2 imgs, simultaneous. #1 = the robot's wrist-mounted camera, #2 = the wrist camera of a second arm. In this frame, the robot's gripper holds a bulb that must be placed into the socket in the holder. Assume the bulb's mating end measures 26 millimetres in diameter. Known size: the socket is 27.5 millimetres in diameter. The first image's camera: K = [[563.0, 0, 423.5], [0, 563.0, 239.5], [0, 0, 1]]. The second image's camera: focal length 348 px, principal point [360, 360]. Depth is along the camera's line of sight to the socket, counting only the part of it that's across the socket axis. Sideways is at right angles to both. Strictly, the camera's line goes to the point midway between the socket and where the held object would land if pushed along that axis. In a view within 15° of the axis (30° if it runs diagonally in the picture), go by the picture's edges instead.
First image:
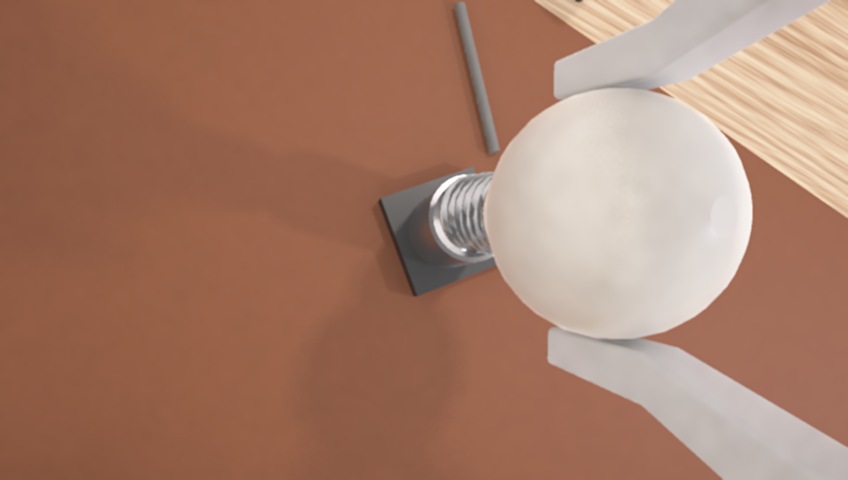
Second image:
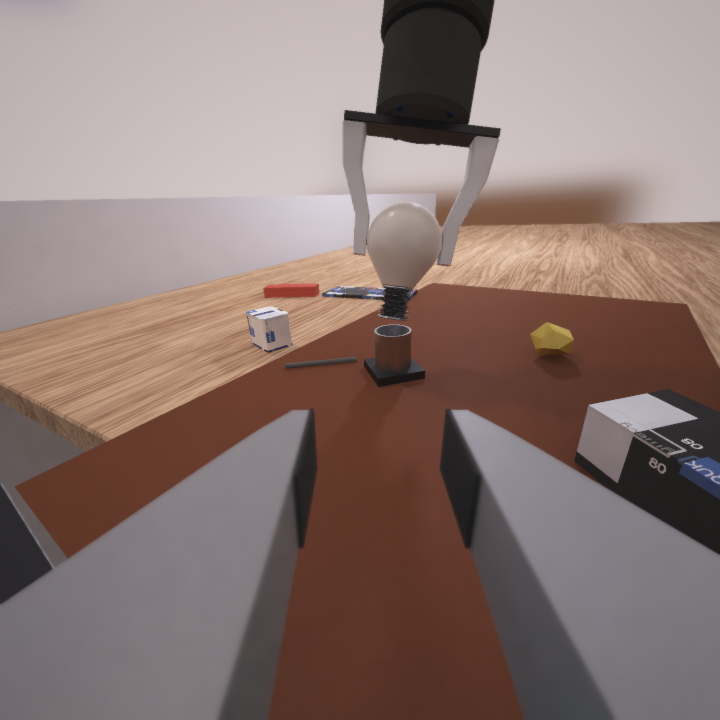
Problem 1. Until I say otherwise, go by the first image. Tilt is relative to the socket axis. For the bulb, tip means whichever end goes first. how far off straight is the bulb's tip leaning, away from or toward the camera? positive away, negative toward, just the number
-9°
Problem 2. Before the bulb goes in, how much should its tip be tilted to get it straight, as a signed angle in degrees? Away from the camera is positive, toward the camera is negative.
+9°
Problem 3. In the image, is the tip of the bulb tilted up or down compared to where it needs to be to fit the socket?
up
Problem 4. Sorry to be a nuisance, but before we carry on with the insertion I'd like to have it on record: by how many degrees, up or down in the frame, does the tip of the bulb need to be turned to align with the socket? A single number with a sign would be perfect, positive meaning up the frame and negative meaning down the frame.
-14°
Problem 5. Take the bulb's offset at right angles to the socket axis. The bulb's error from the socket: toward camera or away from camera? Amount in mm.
Toward camera, 4 mm.
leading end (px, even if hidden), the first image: [471, 213]
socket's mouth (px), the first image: [471, 218]
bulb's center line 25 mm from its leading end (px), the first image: [518, 213]
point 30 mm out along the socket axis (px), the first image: [504, 203]
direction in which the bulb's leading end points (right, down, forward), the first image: [-0.47, -0.05, 0.88]
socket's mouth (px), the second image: [392, 330]
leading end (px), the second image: [392, 318]
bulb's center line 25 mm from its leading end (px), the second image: [397, 287]
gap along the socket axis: 11 mm
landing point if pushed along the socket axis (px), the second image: [393, 331]
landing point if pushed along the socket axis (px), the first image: [460, 218]
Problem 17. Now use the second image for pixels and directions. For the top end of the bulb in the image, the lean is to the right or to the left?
right
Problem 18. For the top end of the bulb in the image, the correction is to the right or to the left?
left
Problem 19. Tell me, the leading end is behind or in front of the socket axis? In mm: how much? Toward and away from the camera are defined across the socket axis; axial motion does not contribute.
4 mm in front
